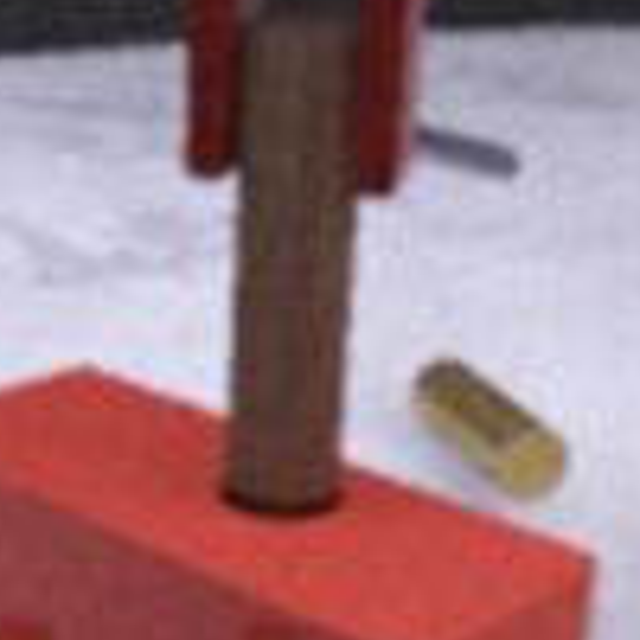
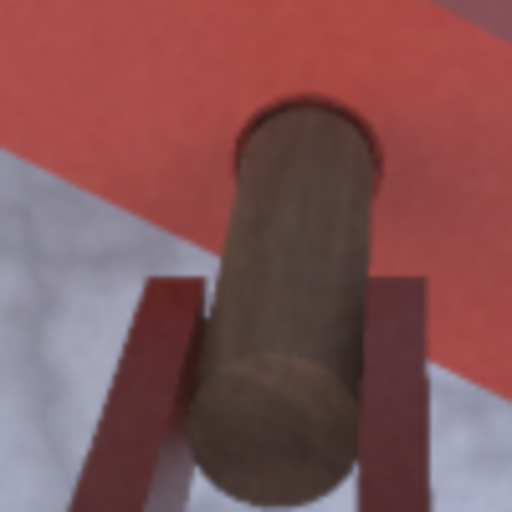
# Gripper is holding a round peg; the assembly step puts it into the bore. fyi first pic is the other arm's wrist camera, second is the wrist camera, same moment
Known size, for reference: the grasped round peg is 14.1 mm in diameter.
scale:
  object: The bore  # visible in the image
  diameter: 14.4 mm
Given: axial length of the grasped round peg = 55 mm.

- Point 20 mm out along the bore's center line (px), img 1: (289, 335)
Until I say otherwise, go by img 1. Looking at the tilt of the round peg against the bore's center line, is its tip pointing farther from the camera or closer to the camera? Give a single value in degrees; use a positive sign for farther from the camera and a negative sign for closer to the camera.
-2
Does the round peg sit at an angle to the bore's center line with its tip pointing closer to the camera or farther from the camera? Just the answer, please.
Closer
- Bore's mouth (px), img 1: (280, 493)
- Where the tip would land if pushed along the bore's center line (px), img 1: (281, 493)
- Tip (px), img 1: (281, 479)
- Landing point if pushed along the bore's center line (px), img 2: (308, 164)
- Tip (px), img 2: (307, 170)
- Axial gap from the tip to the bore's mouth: 1.8 mm
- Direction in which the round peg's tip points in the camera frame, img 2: [-0.01, -0.37, 0.93]
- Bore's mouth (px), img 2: (308, 164)
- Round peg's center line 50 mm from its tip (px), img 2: (278, 402)
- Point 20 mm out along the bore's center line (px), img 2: (298, 236)
